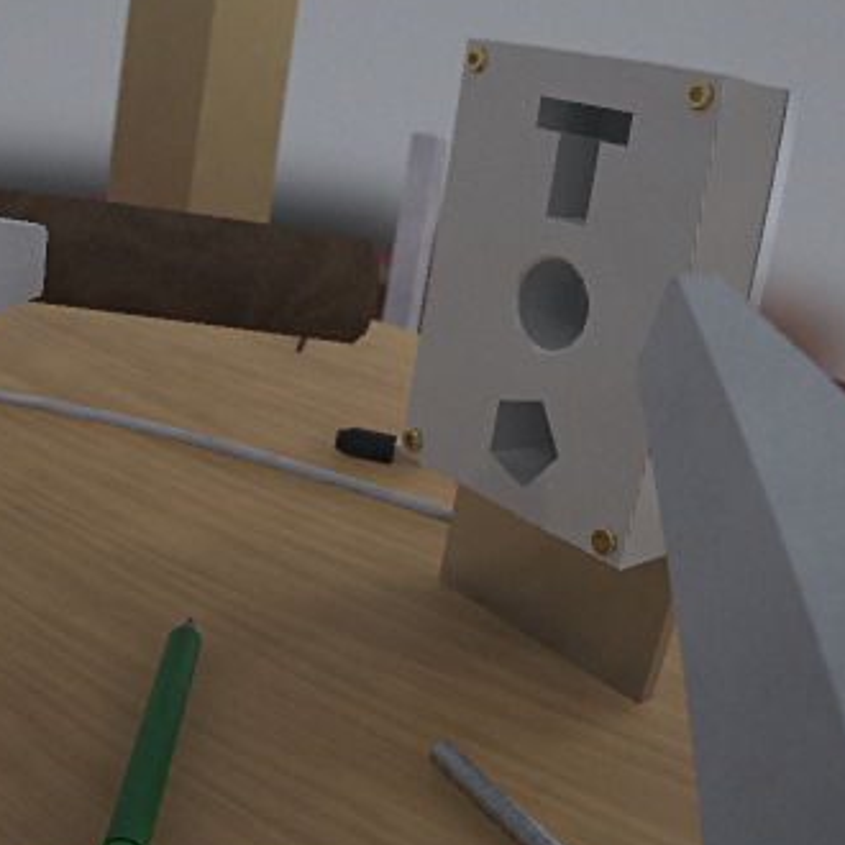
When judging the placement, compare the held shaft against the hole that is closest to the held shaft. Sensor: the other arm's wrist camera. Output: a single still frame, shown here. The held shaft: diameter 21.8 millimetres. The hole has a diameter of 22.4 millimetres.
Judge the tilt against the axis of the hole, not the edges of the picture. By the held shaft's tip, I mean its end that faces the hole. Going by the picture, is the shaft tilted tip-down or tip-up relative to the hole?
tip-down
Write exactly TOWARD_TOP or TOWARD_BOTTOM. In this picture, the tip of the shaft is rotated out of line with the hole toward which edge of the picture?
TOWARD_BOTTOM
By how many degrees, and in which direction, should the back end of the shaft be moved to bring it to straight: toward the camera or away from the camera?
29°, toward the camera
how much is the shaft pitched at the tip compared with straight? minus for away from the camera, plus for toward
+29°
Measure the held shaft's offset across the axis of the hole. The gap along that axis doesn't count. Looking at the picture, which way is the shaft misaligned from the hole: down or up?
Up
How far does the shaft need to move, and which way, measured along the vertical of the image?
3.5 mm toward the bottom
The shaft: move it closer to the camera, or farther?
Farther
